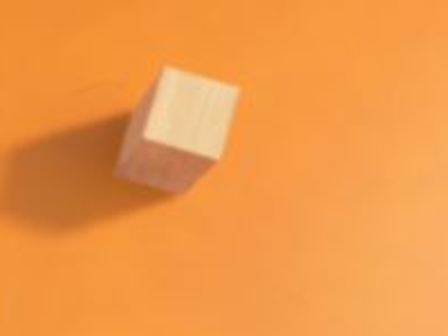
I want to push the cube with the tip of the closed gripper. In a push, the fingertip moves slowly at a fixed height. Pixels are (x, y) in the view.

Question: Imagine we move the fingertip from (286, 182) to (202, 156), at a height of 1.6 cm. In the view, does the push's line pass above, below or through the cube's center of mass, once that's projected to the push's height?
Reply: Below it

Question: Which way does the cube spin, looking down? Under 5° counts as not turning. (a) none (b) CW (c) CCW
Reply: b
